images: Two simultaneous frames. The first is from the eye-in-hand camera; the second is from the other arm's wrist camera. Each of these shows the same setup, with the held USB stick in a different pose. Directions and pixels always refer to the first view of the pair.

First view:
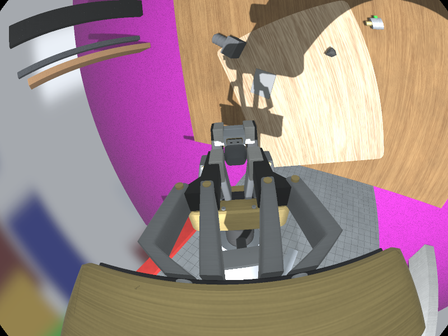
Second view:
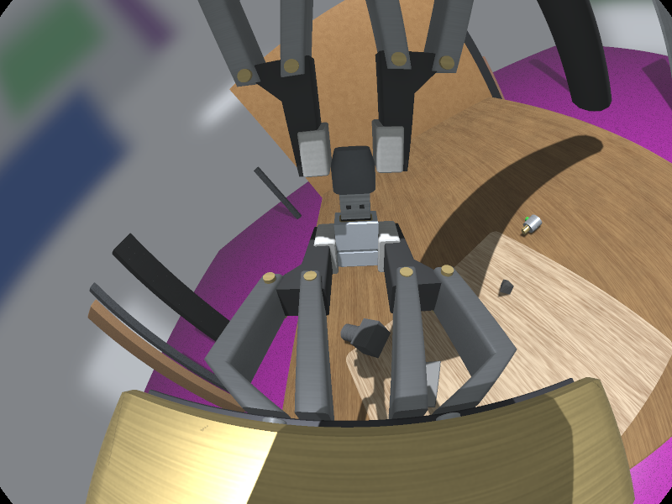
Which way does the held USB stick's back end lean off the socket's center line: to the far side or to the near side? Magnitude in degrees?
0°

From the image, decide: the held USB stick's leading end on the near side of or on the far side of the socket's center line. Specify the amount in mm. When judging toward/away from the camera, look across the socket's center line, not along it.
0 mm
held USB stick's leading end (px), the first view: (234, 141)
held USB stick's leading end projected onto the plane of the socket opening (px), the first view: (234, 141)
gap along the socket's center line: 1 mm

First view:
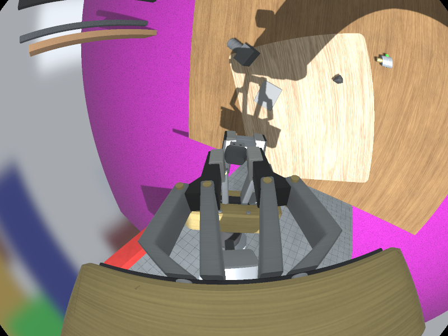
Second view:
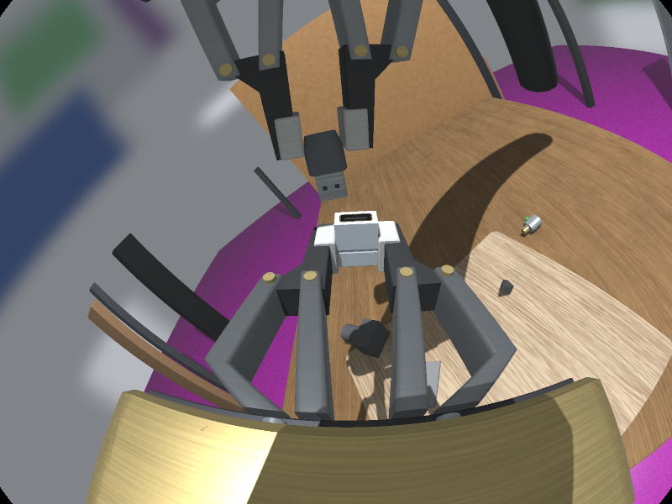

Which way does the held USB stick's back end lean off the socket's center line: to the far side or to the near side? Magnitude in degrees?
8° to the near side

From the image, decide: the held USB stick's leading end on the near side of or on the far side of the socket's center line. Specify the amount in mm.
12 mm to the near side
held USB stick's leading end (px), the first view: (237, 144)
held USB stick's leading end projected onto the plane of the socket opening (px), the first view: (237, 141)
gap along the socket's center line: 5 mm
